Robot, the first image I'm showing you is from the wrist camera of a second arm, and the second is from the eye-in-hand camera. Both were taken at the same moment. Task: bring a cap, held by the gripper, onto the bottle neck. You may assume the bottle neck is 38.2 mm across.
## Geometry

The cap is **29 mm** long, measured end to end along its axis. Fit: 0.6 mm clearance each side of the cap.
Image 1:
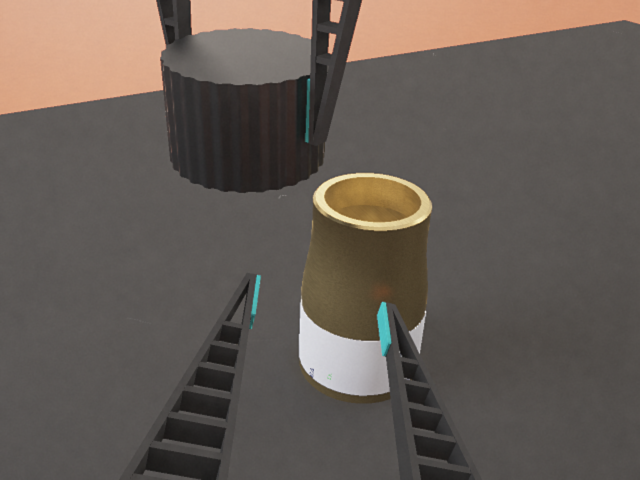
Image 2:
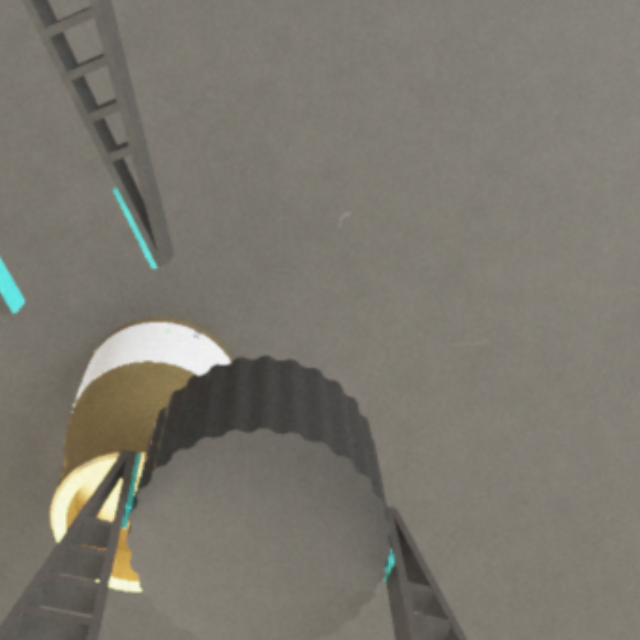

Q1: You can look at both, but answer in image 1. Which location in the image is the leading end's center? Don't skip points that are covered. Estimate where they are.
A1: (248, 154)

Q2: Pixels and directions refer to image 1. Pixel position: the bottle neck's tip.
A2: (372, 198)

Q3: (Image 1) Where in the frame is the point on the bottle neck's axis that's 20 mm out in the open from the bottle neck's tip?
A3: (377, 140)

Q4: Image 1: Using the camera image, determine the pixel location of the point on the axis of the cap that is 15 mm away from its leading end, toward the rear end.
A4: (246, 104)

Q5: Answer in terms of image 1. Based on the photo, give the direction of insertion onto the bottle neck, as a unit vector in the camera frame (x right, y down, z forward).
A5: [-0.04, 0.85, 0.52]

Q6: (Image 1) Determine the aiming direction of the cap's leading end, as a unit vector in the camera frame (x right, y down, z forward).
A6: [-0.03, 0.83, 0.56]

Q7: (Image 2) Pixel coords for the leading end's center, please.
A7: (261, 460)

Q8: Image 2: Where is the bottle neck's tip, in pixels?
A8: (134, 526)

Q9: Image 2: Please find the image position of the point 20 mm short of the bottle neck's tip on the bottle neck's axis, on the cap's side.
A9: (123, 583)

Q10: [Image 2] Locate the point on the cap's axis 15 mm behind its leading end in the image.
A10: (260, 501)

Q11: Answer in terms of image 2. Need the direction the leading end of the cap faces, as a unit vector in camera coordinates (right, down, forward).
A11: [0.02, -0.43, 0.90]

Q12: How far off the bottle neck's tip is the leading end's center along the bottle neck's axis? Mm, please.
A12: 21.6 mm

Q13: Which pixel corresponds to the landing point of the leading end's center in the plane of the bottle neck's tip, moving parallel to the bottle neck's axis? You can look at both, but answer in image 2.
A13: (261, 407)

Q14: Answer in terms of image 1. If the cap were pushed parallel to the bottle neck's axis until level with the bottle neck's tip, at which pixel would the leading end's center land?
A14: (249, 220)

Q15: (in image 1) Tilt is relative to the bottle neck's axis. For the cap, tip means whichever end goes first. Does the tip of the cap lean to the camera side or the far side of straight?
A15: It leans to the far side, by 3°.

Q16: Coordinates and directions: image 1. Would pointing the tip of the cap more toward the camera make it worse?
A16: No

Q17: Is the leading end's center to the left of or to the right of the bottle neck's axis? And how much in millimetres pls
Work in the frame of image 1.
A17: left, 38.0 mm

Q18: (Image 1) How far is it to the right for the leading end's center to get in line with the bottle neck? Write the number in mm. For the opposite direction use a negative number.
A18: 38.0

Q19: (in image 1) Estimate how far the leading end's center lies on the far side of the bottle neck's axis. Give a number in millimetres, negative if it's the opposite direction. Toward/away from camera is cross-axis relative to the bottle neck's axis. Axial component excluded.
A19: -17.8

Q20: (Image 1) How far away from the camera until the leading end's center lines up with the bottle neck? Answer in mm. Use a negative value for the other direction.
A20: 17.8

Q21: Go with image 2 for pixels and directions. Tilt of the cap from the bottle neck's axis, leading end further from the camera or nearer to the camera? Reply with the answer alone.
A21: further

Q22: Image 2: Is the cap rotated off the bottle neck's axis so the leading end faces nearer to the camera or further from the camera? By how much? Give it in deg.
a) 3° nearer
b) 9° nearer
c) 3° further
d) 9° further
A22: c
